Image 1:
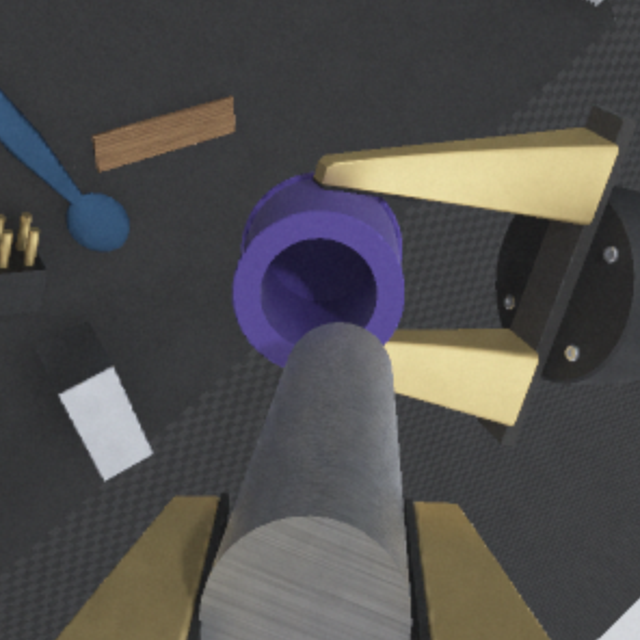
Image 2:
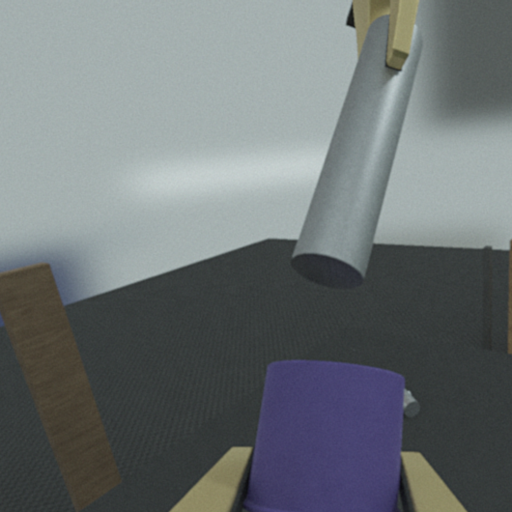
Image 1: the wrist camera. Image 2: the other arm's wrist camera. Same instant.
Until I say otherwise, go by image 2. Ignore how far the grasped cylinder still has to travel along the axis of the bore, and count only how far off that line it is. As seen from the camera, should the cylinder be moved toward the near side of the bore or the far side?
far
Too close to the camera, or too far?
Too close.
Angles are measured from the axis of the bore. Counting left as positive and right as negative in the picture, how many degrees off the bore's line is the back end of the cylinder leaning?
-8°
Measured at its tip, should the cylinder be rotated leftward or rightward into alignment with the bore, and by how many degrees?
Rightward, 8°
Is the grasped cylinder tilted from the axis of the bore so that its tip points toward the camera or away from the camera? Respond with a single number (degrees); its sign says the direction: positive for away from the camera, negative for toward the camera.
-4
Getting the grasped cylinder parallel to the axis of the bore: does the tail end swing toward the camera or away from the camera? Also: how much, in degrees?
toward, 4°
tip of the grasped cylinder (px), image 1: (339, 376)
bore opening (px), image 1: (318, 294)
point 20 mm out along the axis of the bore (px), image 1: (316, 324)
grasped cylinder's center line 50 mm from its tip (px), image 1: (328, 452)
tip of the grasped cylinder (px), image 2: (327, 272)
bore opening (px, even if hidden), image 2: (336, 373)
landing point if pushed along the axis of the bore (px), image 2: (315, 367)
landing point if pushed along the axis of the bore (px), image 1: (339, 326)
